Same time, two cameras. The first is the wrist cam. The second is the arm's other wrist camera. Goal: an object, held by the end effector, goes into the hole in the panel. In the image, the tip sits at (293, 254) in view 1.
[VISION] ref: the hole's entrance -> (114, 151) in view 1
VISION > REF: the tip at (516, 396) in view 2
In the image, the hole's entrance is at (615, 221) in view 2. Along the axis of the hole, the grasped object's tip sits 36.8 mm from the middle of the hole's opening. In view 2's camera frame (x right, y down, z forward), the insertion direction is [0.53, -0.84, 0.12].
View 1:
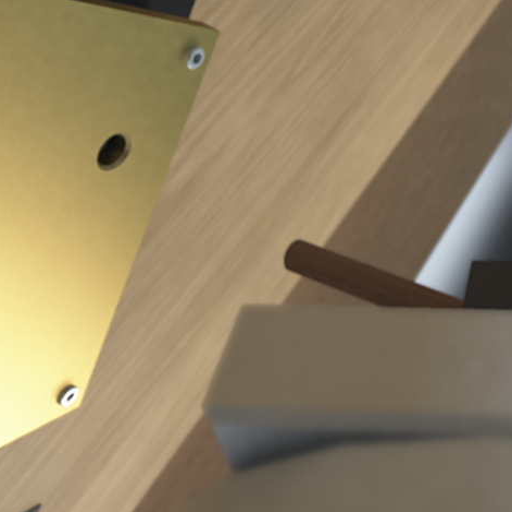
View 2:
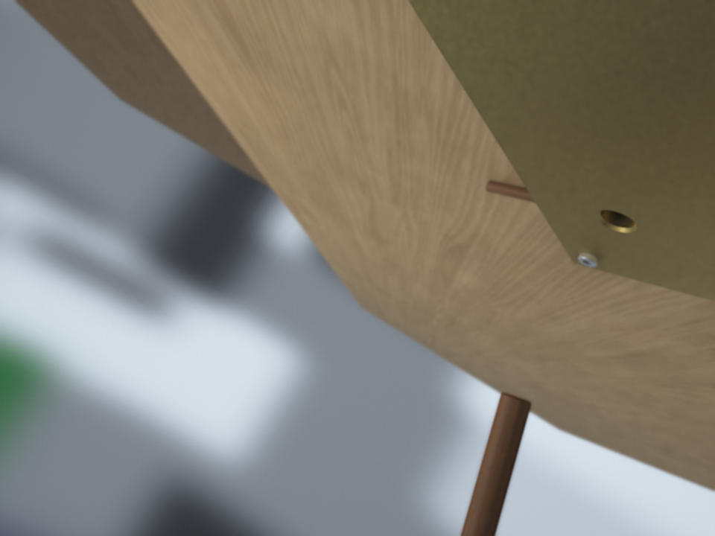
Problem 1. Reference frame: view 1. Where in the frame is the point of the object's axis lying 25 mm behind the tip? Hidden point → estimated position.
(431, 307)

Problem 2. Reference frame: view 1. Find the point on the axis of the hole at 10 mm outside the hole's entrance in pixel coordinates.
(160, 178)

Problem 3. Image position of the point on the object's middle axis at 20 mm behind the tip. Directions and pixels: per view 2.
(484, 512)

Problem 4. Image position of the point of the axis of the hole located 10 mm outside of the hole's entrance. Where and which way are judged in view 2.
(589, 267)

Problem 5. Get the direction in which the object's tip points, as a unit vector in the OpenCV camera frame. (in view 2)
[0.31, -0.95, 0.10]

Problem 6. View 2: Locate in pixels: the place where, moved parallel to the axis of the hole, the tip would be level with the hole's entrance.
(615, 221)

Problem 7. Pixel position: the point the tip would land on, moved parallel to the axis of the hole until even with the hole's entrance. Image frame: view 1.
(114, 152)

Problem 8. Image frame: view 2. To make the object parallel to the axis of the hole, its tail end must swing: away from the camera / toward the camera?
Toward

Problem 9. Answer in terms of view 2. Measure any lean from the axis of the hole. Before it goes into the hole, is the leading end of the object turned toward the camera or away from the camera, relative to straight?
toward
